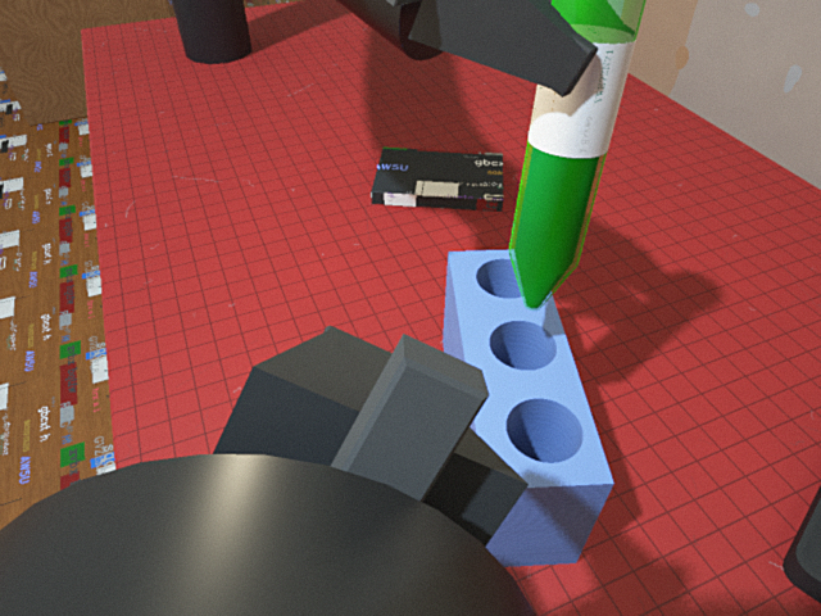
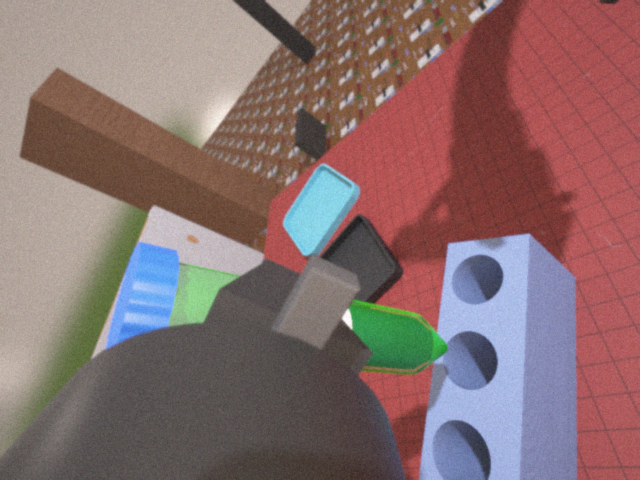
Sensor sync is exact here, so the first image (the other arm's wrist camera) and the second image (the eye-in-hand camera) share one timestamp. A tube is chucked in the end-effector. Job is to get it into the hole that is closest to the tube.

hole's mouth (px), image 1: (522, 344)
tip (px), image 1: (532, 306)
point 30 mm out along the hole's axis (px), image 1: (533, 292)
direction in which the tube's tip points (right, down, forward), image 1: [-0.05, 0.81, 0.59]
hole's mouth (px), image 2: (468, 359)
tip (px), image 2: (441, 347)
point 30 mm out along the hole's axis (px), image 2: (434, 345)
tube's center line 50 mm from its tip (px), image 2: (362, 335)
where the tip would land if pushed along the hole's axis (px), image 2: (467, 357)
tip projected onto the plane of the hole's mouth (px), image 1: (524, 345)

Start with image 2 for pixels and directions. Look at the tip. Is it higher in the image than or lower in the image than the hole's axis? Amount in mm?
higher, 0.7 mm

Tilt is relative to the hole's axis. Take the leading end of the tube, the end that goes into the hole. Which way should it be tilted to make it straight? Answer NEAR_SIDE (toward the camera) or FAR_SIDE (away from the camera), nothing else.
FAR_SIDE
